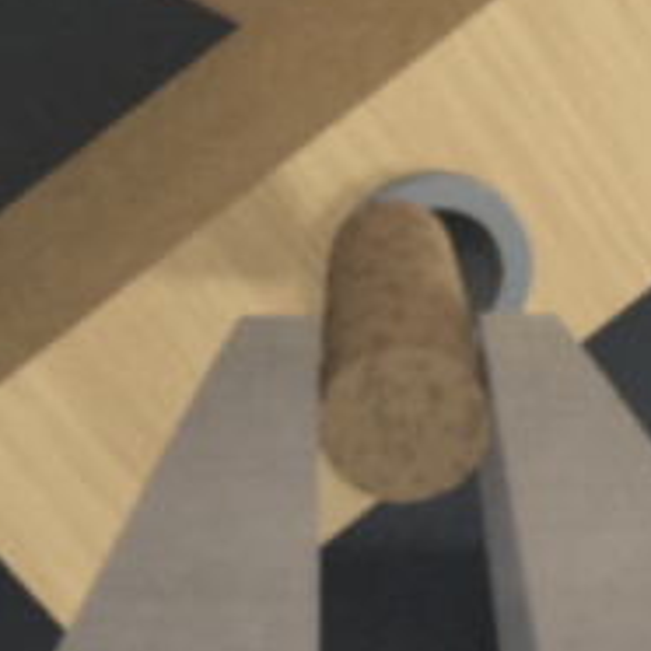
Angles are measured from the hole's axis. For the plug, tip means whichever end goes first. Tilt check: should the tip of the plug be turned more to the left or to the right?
left
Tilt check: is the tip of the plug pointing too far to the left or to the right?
right
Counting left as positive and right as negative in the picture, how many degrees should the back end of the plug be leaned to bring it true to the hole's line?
-13°
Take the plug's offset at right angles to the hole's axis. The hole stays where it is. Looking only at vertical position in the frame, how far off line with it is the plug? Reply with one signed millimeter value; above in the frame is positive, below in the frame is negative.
+3.4 mm
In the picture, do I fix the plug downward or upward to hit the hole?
Fix it downward in the picture.
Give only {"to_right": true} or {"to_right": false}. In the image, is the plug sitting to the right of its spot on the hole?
{"to_right": false}
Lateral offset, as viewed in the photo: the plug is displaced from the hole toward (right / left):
Left
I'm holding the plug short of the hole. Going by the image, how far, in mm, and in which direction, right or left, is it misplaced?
4.8 mm, left
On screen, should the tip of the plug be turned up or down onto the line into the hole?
down
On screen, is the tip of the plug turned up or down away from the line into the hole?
up
